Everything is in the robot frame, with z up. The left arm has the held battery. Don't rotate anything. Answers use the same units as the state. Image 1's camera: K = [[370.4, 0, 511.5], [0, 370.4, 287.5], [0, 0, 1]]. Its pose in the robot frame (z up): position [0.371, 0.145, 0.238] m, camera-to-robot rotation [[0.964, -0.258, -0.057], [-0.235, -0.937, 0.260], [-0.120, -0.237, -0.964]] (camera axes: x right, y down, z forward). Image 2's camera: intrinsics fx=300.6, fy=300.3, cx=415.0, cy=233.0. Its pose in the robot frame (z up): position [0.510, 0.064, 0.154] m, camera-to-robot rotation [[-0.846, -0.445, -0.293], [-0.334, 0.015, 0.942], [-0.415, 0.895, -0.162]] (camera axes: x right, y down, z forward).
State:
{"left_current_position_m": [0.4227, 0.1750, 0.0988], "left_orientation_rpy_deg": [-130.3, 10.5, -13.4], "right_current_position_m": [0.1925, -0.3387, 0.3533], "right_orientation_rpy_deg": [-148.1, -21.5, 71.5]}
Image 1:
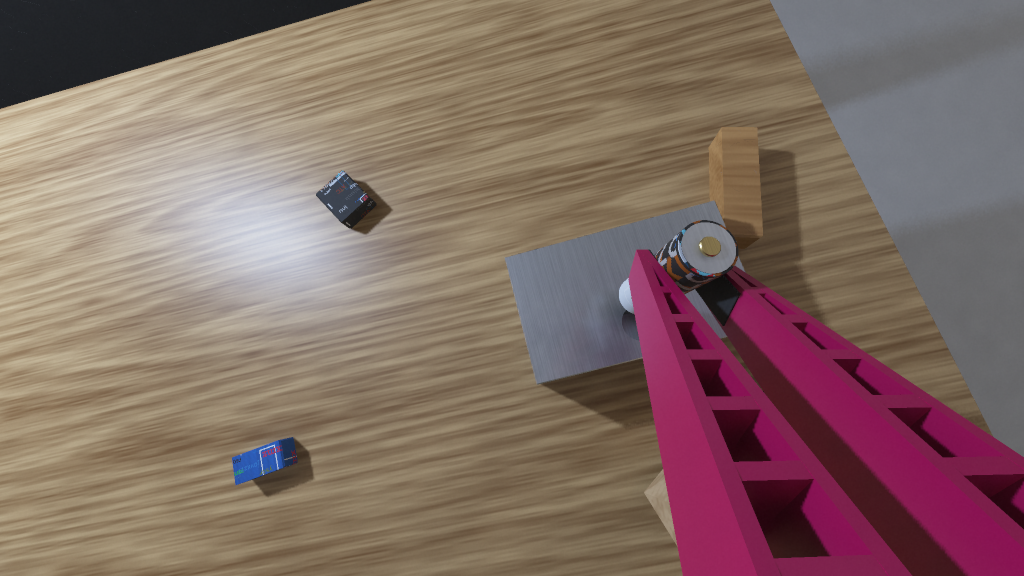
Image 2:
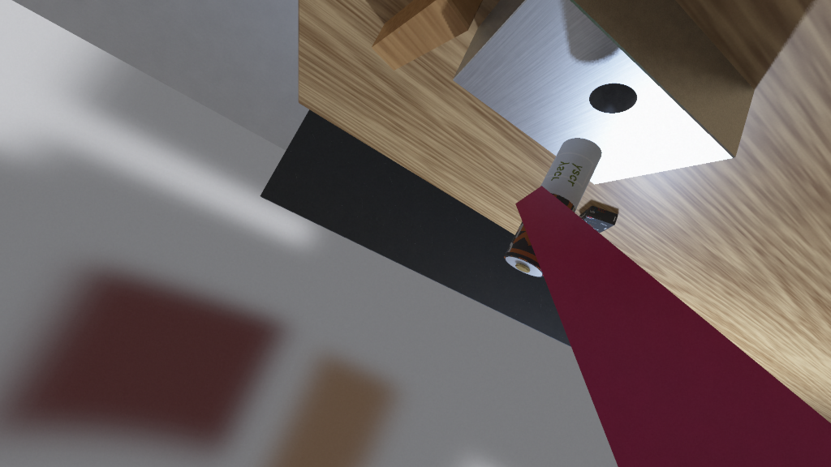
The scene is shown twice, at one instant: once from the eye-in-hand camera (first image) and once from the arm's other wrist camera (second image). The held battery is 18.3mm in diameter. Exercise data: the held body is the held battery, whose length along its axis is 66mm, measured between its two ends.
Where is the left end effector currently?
[0.4227, 0.1750, 0.0988]
